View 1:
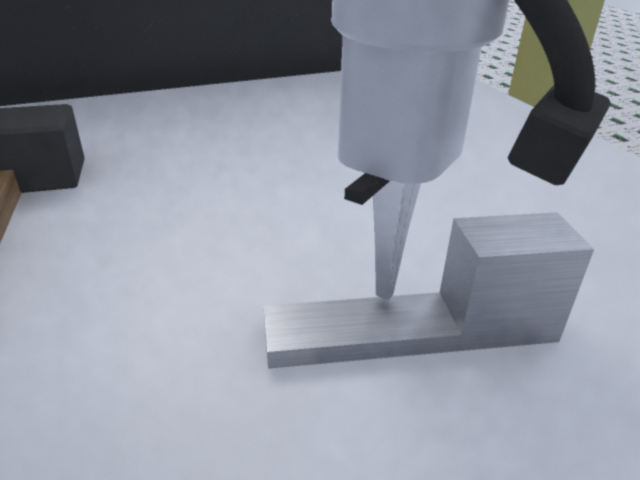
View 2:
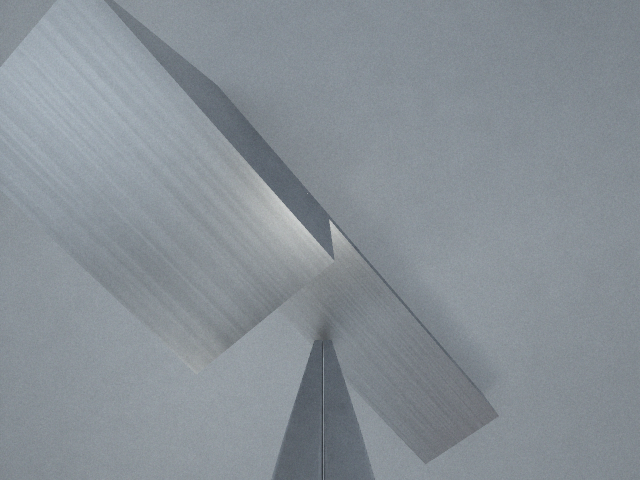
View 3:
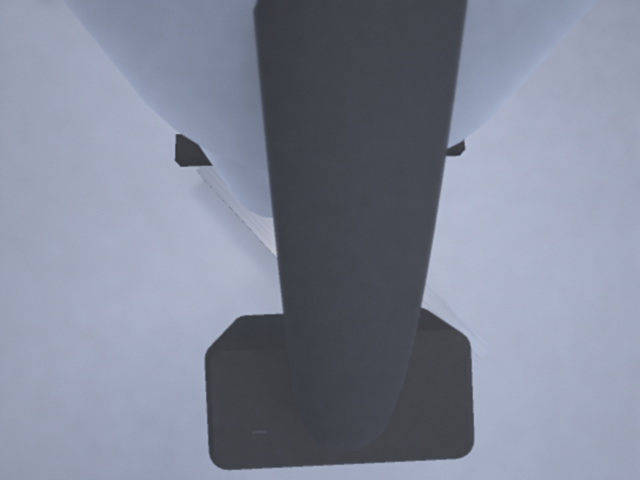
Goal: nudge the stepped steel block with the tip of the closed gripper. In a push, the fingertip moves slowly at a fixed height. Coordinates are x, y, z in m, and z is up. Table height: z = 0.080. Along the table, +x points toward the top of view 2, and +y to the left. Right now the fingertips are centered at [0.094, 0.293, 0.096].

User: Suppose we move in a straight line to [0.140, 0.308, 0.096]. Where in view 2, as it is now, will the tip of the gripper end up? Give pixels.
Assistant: [278, 224]

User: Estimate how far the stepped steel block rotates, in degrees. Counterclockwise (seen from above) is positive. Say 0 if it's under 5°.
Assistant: 0
